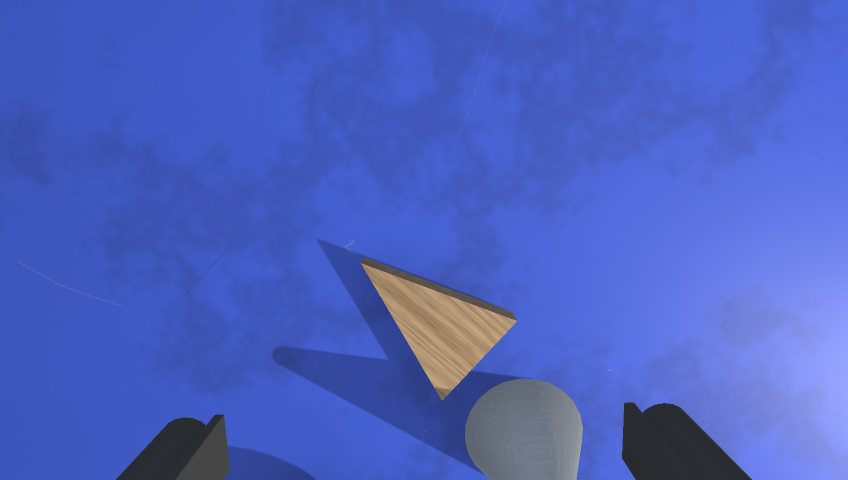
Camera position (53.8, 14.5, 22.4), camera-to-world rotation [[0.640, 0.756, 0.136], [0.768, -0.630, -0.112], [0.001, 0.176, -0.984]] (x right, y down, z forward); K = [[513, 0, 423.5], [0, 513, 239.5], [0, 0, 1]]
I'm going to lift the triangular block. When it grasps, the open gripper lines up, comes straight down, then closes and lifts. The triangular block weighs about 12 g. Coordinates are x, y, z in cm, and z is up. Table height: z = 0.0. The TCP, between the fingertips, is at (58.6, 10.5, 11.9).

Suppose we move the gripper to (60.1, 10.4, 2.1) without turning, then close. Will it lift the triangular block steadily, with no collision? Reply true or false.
false
